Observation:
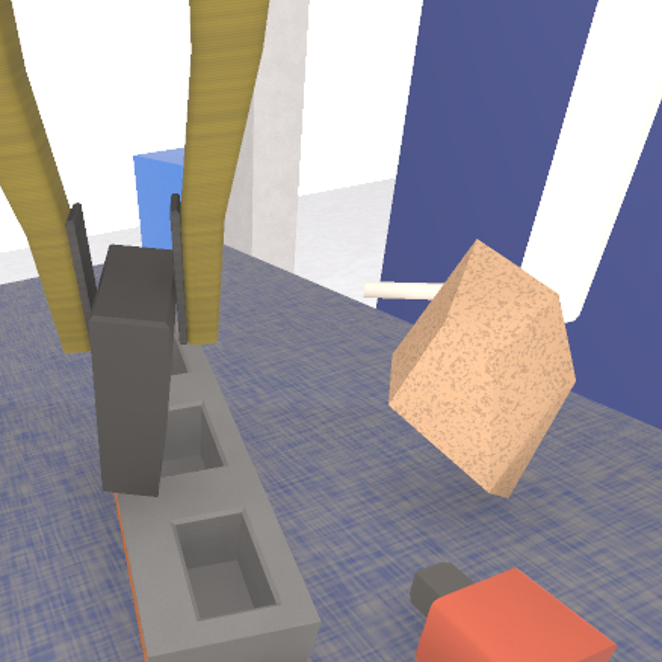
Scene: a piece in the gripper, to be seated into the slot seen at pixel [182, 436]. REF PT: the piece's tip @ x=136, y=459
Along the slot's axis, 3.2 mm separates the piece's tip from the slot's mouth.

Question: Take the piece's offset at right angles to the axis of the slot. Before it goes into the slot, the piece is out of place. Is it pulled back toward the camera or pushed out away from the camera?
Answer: Pulled back
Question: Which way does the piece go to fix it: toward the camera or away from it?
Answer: Away from the camera, 13 mm.
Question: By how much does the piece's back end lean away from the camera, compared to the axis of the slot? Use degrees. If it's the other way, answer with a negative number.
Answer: -7.3
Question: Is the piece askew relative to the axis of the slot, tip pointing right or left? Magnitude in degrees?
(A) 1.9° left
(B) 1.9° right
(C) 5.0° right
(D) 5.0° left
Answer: D
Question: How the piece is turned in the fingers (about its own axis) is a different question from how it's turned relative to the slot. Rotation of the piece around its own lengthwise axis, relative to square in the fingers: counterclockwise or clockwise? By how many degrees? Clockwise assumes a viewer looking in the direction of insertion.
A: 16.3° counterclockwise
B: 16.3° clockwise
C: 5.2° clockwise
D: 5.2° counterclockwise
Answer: C
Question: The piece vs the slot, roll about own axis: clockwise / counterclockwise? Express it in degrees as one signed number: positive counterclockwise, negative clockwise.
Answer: -17.0
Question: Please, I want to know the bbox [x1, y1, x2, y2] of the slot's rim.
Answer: [145, 402, 224, 474]
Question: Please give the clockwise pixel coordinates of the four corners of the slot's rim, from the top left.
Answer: x=145, y=412, x=200, y=402, x=224, y=463, x=162, y=474
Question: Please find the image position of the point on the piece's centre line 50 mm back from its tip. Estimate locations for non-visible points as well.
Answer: x=136, y=348
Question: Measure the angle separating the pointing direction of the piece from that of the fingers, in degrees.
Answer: 12.6°
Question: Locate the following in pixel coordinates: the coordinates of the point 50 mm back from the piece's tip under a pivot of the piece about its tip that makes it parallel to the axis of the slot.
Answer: x=120, y=334
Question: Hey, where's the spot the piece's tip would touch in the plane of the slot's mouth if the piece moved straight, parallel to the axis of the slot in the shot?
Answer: x=136, y=466
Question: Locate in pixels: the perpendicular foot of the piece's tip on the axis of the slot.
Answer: x=182, y=430
